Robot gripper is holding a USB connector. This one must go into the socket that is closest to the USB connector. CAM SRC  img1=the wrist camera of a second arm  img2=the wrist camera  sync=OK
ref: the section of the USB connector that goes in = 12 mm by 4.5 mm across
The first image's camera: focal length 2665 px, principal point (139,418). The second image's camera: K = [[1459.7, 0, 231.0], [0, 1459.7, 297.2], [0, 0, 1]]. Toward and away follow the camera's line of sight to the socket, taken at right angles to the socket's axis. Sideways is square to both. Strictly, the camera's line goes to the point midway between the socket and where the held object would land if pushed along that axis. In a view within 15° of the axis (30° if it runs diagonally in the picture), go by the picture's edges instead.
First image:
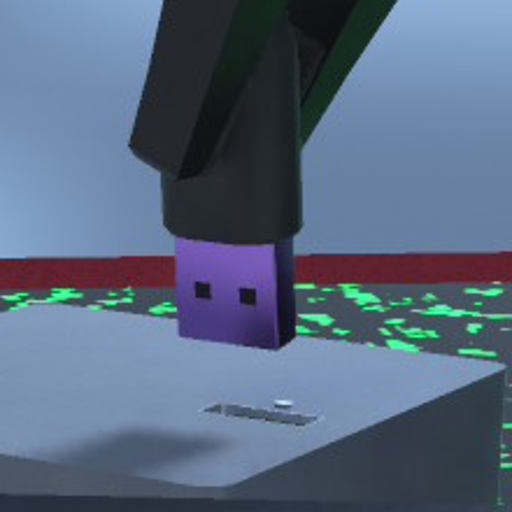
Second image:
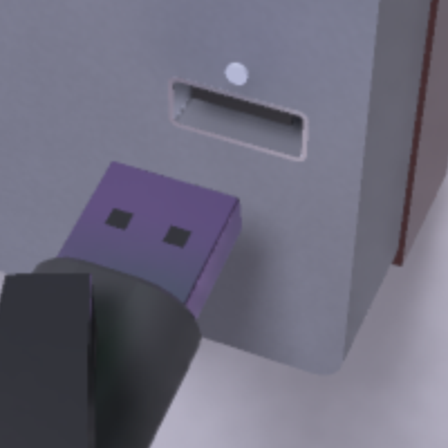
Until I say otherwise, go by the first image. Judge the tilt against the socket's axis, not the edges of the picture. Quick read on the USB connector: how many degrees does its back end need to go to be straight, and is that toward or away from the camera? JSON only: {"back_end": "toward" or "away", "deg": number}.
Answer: {"back_end": "away", "deg": 8}

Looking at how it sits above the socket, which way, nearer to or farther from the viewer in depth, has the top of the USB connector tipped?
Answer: Toward the viewer

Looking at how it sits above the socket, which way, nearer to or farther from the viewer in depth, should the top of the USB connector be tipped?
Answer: Away from the viewer

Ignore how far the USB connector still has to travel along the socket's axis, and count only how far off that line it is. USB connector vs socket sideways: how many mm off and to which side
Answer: 3 mm, left

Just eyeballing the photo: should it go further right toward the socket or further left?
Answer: It should go further right.

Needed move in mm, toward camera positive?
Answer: -1 mm

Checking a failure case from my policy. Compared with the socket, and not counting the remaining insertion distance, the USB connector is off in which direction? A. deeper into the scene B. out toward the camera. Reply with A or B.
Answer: B

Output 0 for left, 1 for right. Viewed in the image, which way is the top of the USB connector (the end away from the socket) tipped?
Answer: 0

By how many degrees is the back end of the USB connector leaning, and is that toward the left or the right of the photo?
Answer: 4°, toward the left.
